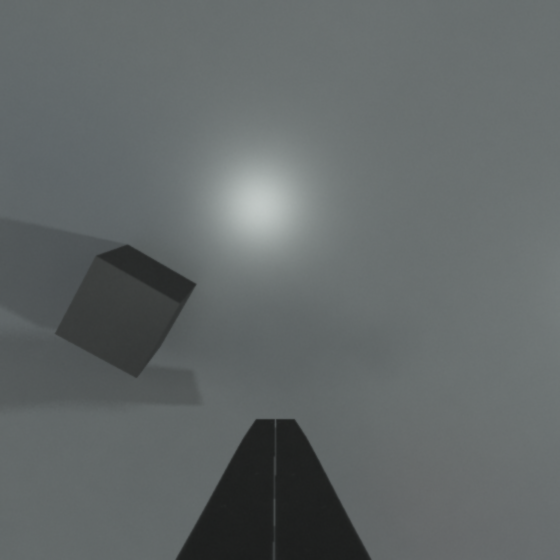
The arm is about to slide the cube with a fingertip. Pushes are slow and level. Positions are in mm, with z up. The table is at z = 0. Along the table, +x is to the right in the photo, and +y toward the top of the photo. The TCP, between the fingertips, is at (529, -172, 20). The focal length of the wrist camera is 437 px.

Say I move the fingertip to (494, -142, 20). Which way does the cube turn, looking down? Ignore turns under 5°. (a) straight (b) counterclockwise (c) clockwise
a

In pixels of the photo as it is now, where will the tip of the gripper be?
(149, 334)

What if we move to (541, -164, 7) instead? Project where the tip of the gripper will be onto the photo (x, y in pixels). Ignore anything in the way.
(311, 387)

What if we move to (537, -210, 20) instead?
(299, 545)
